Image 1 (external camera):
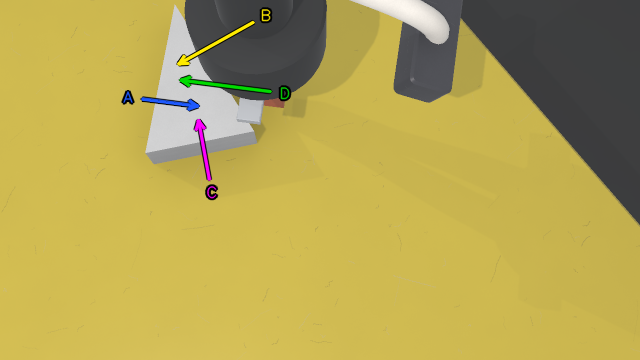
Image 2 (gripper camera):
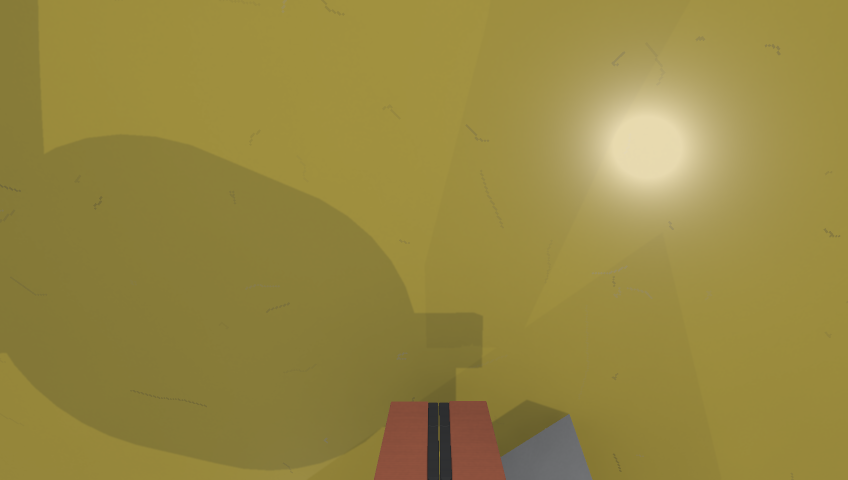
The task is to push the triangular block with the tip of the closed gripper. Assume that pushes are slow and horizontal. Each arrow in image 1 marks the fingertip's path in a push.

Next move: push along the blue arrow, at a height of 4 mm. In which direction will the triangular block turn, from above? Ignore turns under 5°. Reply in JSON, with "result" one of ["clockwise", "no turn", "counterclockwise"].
{"result": "no turn"}
